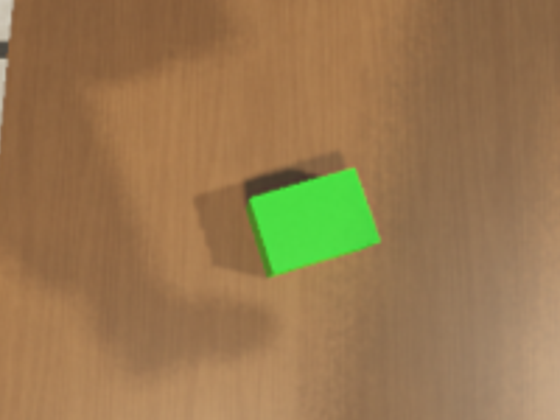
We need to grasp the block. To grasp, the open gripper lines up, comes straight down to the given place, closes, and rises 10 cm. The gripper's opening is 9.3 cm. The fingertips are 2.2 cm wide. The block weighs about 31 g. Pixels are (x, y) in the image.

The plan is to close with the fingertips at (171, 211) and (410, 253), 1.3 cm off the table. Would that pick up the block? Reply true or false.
true
